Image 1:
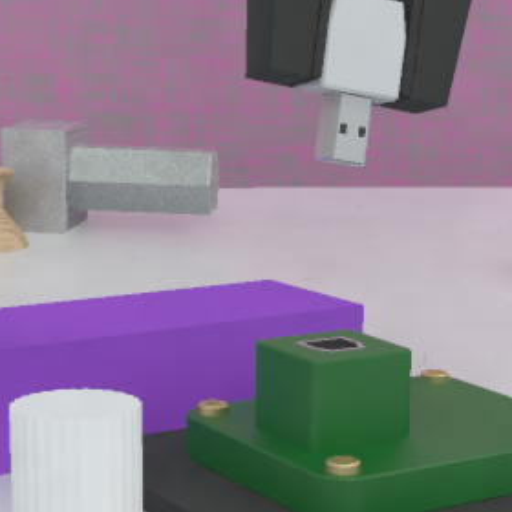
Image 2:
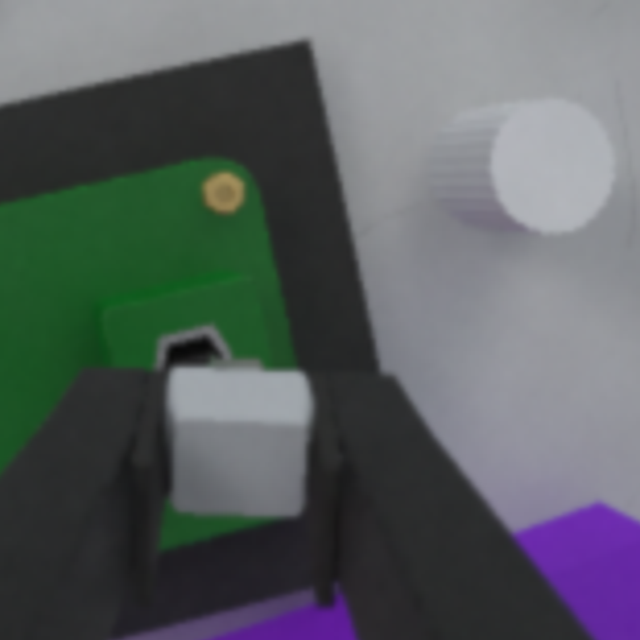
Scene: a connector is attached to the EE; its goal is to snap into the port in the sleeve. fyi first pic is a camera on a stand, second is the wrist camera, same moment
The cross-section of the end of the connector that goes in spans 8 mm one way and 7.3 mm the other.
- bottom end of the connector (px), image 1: (341, 162)
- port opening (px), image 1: (333, 344)
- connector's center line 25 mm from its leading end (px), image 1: (359, 23)
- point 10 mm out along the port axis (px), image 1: (334, 291)
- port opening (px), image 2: (193, 366)
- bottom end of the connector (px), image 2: (234, 389)
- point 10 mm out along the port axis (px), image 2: (205, 375)
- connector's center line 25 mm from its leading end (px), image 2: (238, 454)
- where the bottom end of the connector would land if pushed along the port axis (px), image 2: (190, 356)
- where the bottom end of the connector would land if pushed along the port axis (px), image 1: (338, 346)
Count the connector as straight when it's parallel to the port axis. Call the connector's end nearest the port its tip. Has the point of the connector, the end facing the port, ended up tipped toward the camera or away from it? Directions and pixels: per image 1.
Toward the camera
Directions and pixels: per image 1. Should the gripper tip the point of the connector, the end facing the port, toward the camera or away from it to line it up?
Away from it
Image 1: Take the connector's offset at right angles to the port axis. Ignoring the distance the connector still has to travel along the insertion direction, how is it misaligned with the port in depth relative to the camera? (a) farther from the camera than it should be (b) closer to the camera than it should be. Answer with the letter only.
b
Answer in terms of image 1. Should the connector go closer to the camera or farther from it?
Farther
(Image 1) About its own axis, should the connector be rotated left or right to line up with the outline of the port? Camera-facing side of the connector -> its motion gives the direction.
right
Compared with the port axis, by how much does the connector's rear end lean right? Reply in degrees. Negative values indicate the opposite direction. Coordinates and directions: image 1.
6.1
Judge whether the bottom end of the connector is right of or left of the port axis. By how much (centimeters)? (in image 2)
left, 0.05 cm
